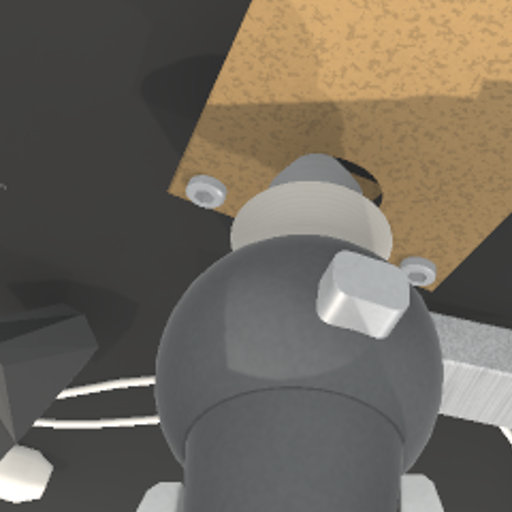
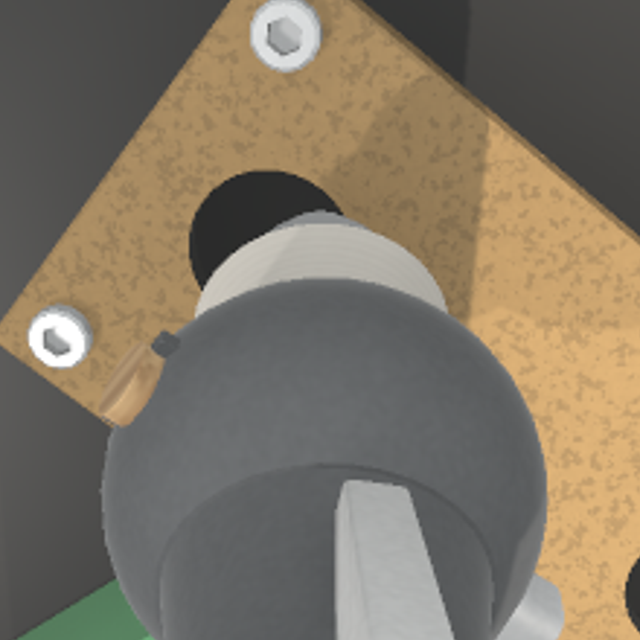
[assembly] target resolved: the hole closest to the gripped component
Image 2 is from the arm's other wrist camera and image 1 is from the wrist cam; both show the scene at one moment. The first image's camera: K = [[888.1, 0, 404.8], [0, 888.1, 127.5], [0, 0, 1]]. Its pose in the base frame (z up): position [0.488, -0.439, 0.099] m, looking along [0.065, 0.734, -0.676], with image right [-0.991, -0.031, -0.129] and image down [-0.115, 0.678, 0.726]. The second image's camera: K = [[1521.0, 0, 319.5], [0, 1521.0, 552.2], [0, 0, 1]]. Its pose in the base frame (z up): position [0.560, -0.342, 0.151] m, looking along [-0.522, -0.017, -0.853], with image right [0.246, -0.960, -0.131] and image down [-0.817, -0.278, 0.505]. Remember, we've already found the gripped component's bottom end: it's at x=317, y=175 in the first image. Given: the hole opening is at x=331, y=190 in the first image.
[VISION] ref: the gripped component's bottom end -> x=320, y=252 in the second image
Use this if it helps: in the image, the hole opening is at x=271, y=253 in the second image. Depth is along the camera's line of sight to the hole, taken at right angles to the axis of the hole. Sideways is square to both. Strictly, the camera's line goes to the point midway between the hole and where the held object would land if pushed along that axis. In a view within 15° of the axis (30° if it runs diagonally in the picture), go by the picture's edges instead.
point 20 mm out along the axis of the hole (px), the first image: x=305, y=300
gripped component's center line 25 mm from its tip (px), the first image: x=307, y=301
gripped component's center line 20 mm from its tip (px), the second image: x=322, y=375
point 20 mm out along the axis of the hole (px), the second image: x=232, y=333
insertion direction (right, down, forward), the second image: [0.13, -0.51, 0.85]
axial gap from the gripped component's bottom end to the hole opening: 1.2 mm
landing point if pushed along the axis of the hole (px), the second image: x=321, y=248
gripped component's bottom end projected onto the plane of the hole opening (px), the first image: x=318, y=169
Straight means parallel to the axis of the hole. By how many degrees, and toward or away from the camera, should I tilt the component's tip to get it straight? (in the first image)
12 degrees, toward the camera.
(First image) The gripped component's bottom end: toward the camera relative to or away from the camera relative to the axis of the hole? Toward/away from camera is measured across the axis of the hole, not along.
toward
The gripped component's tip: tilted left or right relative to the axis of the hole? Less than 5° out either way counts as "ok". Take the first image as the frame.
left
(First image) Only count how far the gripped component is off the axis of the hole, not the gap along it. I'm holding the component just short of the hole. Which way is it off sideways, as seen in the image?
Left.
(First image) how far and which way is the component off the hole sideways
2.7 mm left
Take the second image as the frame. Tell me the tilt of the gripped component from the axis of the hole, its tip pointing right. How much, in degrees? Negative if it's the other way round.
-12
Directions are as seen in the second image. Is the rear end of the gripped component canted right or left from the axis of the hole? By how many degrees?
right, 12°
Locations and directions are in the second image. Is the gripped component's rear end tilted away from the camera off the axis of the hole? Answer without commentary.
yes
